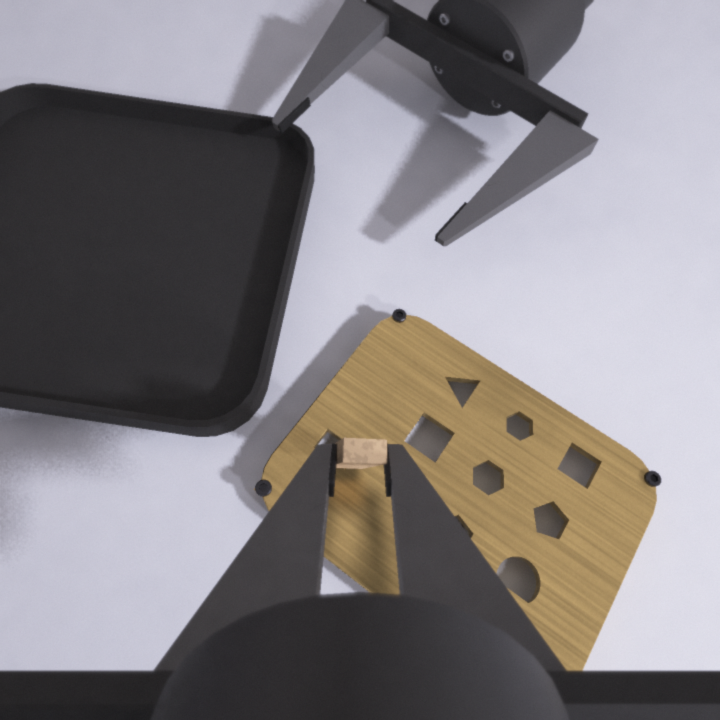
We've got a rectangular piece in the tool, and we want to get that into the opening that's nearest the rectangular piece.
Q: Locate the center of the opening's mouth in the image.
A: (335, 448)
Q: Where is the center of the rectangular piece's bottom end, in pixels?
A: (345, 458)
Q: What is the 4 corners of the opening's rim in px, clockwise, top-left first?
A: (327, 428), (357, 450), (344, 468), (314, 446)
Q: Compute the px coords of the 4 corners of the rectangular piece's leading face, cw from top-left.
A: (328, 447), (362, 449), (362, 468), (327, 467)
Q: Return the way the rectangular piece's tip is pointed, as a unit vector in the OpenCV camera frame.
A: [-0.17, 0.23, 0.96]
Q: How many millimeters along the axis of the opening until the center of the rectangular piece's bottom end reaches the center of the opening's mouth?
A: Can't tell exactly when looking along the axis: probably 0 to 15 mm. A side view would settle it.
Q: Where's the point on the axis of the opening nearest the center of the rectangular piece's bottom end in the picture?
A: (336, 440)
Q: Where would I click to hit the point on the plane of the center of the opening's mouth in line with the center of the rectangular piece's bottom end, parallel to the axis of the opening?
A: (344, 465)
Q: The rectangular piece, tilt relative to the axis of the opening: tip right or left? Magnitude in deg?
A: Left, 7°
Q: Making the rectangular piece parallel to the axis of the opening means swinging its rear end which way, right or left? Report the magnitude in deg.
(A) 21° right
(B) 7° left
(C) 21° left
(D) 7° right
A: B
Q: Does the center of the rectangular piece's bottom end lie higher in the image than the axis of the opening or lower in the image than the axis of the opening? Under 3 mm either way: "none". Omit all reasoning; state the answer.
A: Lower
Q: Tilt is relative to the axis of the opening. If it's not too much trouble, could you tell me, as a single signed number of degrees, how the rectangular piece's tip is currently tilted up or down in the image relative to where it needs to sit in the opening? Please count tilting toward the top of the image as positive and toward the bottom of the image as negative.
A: +10°
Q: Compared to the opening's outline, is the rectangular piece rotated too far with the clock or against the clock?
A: against
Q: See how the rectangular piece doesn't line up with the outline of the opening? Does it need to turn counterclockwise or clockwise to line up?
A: clockwise
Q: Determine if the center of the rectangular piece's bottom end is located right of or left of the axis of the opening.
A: Right
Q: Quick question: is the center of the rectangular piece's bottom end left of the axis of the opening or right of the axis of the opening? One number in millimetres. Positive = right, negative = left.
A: 3.0
